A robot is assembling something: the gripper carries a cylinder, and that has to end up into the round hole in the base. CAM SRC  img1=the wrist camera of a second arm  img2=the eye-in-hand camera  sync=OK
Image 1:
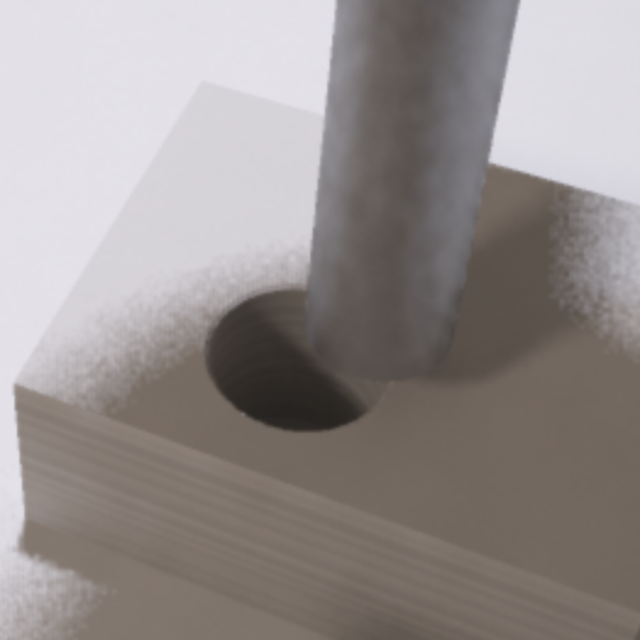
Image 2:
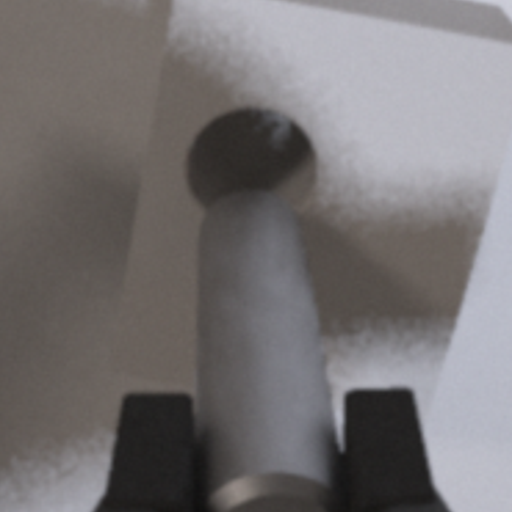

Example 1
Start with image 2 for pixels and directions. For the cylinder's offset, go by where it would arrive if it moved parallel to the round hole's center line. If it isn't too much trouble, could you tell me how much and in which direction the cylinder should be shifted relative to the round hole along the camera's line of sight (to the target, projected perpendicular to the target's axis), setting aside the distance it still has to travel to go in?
7 mm toward the camera

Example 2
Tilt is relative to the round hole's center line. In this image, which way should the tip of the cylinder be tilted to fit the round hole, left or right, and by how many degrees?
Right, 2.0 degrees
